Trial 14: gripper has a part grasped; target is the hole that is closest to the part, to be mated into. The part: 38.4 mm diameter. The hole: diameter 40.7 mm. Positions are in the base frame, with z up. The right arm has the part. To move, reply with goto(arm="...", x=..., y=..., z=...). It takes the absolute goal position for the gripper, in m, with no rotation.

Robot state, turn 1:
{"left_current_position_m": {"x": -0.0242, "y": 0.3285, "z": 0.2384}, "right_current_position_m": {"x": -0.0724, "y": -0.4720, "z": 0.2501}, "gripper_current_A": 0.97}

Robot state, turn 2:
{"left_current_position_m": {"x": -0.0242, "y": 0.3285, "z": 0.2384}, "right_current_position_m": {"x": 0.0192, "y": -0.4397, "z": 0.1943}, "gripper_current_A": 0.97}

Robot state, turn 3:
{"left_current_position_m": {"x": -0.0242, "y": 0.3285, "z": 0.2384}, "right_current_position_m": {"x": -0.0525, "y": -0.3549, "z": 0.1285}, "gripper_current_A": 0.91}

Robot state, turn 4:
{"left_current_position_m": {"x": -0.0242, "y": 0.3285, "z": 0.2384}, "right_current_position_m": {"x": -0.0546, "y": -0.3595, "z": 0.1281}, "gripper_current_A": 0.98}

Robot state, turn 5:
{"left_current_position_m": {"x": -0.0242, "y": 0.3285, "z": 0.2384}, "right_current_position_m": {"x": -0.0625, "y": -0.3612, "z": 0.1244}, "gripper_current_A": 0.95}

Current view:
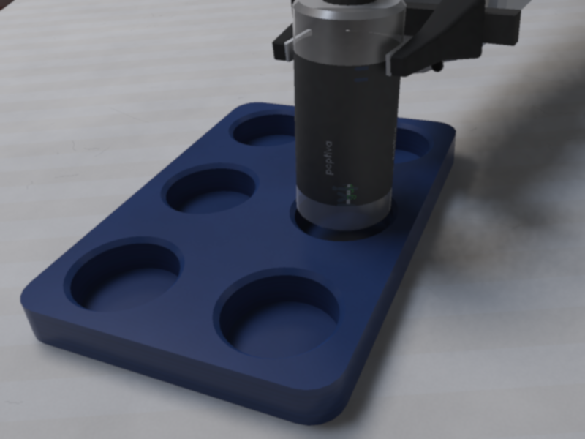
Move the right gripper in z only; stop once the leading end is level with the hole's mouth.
goto(arm="right", x=-0.0625, y=-0.3612, z=0.1233)
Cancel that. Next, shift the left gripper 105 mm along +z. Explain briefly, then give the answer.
Now at {"x": -0.0242, "y": 0.3285, "z": 0.2384}
Move by {"x": 0.0000, "y": 0.0000, "z": 0.1050}
x: -0.0242 + 0.0000 = -0.0242
y: 0.3285 + 0.0000 = 0.3285
z: 0.2384 + 0.1050 = 0.3434
So: goto(arm="left", x=-0.0242, y=0.3285, z=0.3434)
